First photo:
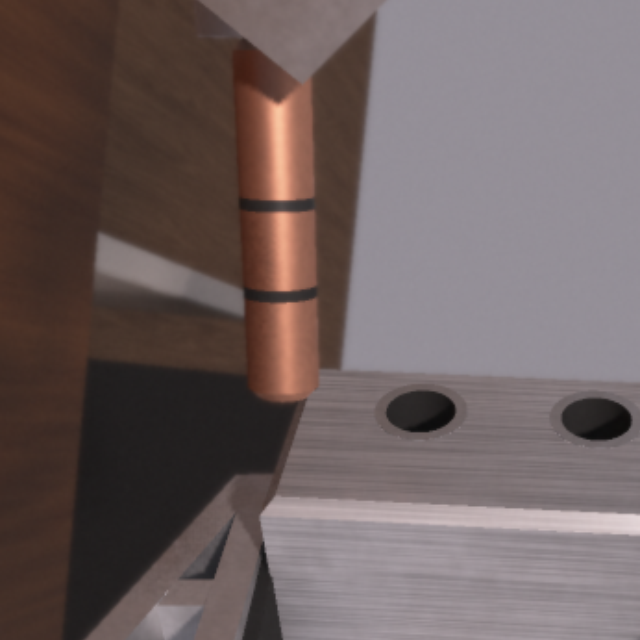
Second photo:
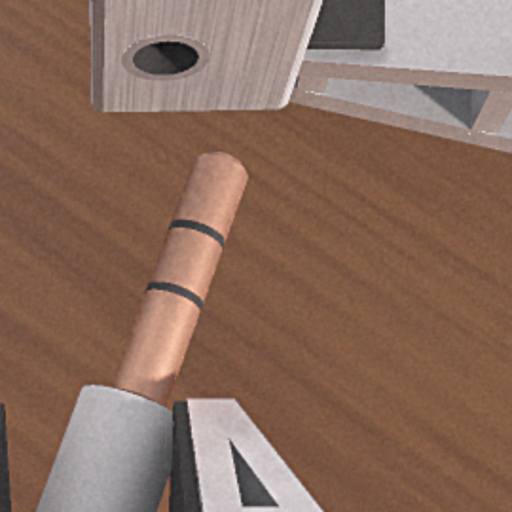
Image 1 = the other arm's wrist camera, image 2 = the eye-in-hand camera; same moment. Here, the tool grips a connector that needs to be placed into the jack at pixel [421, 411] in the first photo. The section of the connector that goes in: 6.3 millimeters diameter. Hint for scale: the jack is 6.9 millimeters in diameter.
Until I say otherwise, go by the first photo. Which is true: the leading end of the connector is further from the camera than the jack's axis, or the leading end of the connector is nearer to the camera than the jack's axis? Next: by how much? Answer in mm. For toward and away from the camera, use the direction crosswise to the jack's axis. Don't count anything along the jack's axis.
4.3 mm nearer
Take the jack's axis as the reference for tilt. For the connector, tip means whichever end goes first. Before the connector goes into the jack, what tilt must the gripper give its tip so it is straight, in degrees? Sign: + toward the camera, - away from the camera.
-20°
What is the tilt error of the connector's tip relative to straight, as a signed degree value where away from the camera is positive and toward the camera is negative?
-20°
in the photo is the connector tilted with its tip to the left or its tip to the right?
left
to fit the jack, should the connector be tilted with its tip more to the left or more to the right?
right
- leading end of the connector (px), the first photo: [284, 395]
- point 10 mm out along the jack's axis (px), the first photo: [416, 324]
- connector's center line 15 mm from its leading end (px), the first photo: [277, 226]
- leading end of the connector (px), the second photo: [223, 162]
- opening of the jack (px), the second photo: [165, 58]
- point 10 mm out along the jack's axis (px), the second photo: [168, 147]
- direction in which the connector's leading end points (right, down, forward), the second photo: [0.35, -0.92, 0.20]
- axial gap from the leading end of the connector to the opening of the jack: 6.4 mm
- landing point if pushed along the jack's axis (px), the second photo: [221, 109]
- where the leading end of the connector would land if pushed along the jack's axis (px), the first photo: [292, 450]
